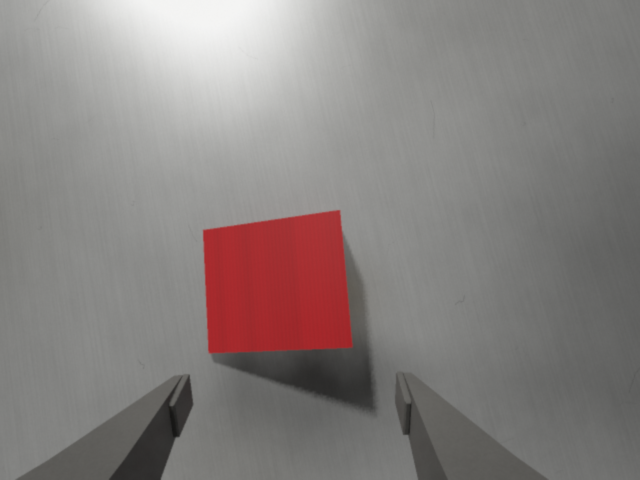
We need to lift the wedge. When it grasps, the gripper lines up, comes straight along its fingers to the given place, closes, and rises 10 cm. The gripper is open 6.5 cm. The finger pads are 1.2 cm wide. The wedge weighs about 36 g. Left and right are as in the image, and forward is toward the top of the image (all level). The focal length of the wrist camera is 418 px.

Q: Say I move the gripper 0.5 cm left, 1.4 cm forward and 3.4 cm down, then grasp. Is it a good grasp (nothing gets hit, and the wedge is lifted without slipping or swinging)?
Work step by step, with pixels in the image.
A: Open fingertips: (208, 333) and (368, 331)
Their height above the table: 0.9 cm
Way in: clear.
The fingers overlap it by 1.4 cm from their tips.
They meet a corner or a slope.
That's too steep for friction to hold.
Answer: No.

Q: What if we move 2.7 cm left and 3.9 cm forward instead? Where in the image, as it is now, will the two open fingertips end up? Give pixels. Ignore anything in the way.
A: (116, 268) and (311, 265)
